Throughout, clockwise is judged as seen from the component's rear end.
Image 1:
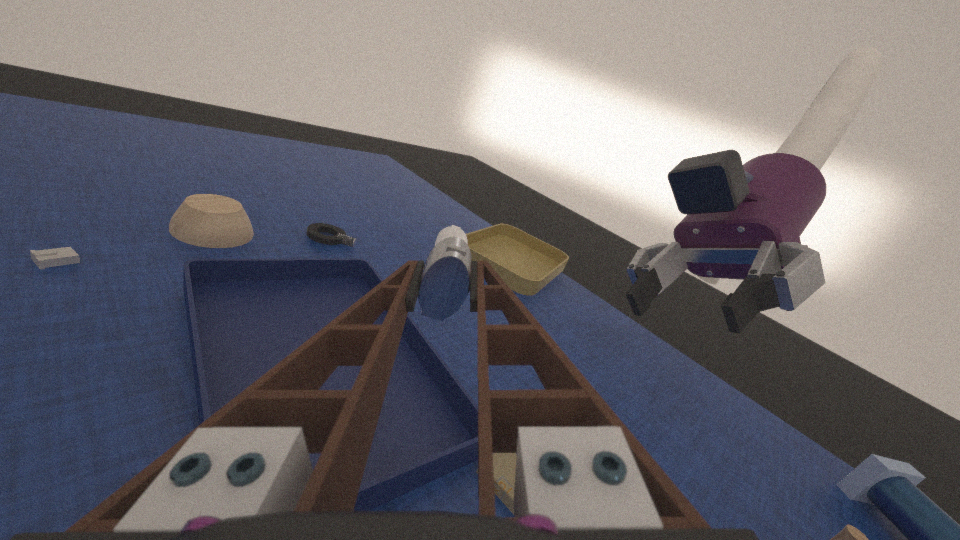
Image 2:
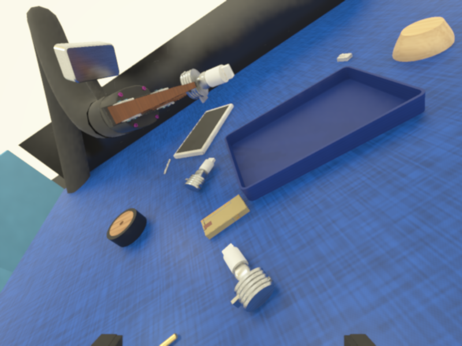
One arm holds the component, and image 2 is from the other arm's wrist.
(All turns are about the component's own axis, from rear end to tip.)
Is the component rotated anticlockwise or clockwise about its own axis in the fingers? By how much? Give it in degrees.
clockwise, 19 deg

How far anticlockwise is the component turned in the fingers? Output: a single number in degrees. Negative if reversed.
-19
